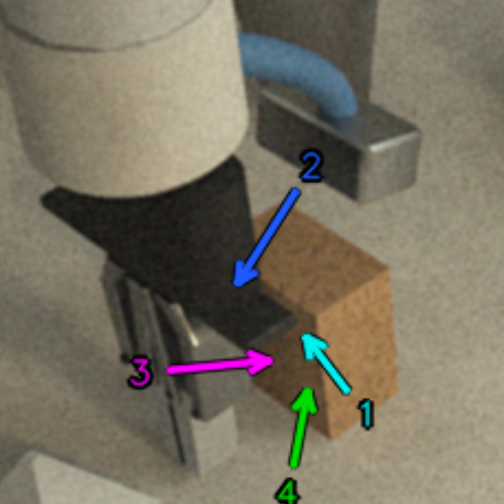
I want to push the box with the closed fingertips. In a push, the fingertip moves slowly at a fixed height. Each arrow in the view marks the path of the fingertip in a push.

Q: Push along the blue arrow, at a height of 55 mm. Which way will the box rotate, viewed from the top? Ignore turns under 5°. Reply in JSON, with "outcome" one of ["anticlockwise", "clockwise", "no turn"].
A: {"outcome": "anticlockwise"}

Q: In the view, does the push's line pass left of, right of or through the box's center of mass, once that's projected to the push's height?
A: Left of it

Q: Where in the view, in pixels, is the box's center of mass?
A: (307, 320)

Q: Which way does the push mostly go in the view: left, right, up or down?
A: down
